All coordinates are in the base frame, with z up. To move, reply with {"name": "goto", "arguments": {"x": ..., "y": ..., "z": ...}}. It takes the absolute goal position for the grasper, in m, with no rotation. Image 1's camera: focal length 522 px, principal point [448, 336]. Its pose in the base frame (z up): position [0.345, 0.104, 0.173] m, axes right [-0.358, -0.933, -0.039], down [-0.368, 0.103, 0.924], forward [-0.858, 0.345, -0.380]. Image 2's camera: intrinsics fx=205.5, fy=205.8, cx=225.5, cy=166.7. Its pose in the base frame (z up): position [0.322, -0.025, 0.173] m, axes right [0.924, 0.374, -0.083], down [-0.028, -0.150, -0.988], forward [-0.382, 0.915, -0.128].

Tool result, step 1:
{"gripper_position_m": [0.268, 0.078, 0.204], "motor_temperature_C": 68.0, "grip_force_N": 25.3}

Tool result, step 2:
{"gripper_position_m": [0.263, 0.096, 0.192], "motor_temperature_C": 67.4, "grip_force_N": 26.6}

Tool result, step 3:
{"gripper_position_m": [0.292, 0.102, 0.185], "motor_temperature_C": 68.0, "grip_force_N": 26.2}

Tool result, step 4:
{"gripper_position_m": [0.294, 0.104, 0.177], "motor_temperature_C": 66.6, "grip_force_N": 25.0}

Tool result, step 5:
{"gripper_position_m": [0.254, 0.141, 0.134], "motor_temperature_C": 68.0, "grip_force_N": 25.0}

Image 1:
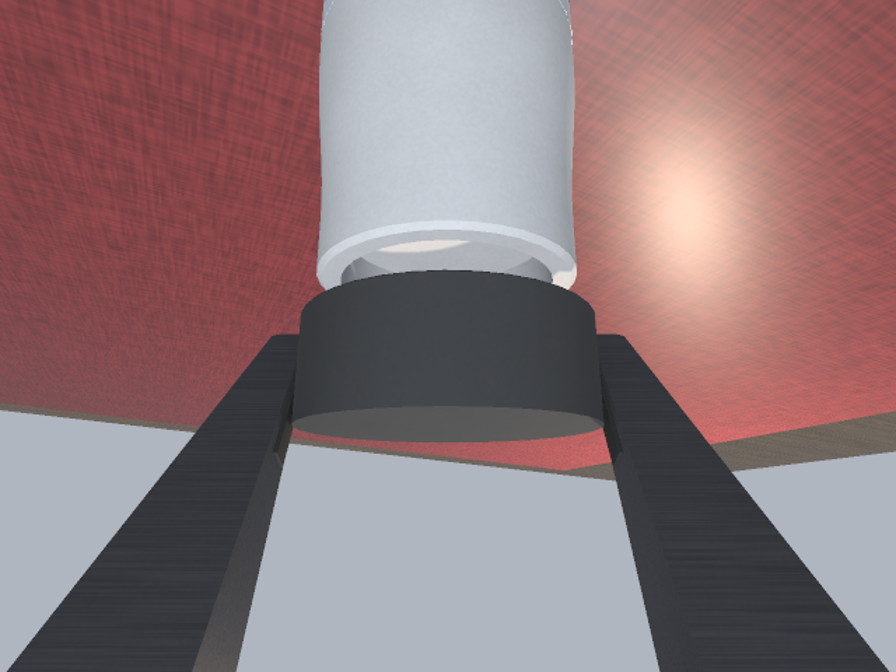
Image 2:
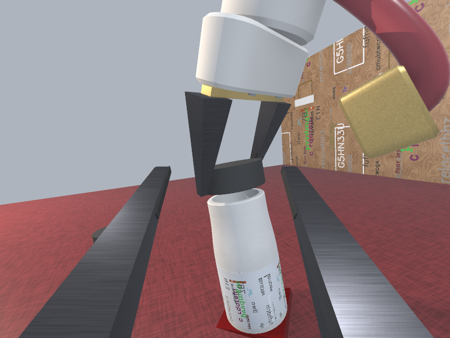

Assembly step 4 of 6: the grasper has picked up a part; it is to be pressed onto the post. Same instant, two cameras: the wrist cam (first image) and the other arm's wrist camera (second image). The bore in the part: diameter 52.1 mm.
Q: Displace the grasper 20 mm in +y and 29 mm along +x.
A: {"name": "goto", "arguments": {"x": 0.283, "y": 0.161, "z": 0.134}}
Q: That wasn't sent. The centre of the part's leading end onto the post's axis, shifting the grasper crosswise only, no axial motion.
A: {"name": "goto", "arguments": {"x": 0.254, "y": 0.141, "z": 0.134}}
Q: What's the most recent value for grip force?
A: 25.0 N
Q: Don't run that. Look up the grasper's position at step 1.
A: [0.268, 0.078, 0.204]
